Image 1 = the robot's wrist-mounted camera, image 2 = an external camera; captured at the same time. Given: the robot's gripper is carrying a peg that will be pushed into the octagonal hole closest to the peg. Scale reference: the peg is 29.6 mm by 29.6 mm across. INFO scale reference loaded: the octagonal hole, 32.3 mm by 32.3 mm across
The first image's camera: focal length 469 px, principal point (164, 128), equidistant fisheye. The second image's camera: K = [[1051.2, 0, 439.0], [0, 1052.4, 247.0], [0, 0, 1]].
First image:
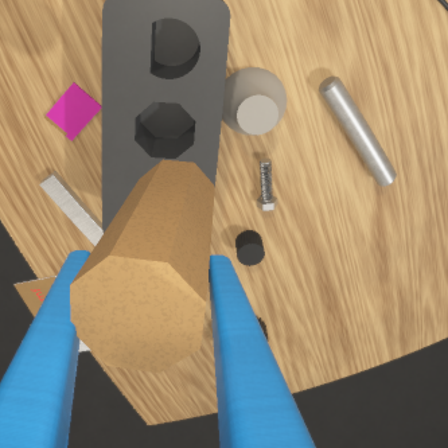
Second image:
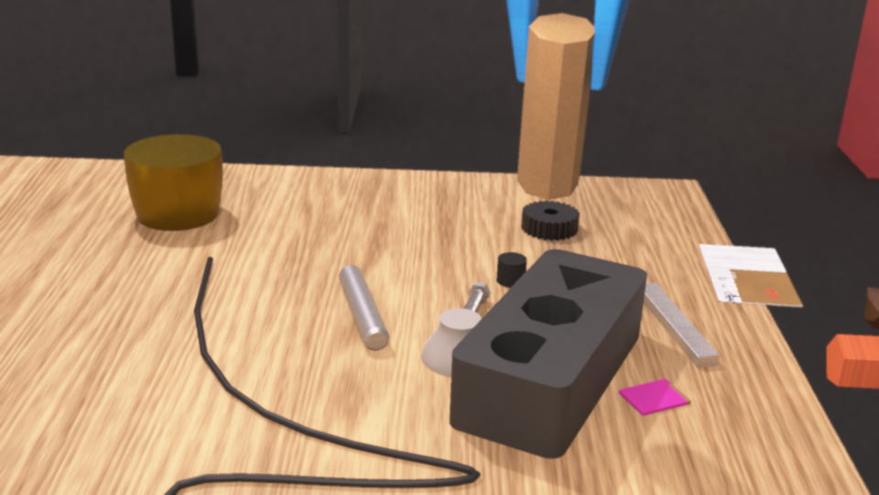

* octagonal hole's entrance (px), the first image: (164, 131)
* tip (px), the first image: (175, 197)
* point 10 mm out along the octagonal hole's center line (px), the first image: (163, 138)
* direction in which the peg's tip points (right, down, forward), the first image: [0.12, -0.16, 0.98]
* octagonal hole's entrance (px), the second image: (552, 309)
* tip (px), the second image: (547, 182)
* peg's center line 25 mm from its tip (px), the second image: (551, 141)
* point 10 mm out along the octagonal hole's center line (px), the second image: (553, 293)
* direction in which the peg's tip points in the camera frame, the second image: [-0.02, 0.79, 0.61]
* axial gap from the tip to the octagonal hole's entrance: 74.7 mm
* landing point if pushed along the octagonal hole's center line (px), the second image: (537, 307)
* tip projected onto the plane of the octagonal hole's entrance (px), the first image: (180, 129)
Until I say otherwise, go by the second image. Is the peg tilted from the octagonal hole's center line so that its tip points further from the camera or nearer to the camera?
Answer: further
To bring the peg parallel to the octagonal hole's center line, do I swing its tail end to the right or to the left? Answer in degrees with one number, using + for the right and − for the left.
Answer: -1
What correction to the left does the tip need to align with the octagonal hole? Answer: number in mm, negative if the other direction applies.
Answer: -8.3
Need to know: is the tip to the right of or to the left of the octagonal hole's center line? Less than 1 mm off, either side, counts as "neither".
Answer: left
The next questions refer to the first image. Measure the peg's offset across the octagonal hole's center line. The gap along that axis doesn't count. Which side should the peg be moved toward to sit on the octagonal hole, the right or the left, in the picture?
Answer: left
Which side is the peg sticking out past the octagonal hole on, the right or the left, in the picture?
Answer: right
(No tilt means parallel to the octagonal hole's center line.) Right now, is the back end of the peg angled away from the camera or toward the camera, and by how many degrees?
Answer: Toward the camera, 11 degrees
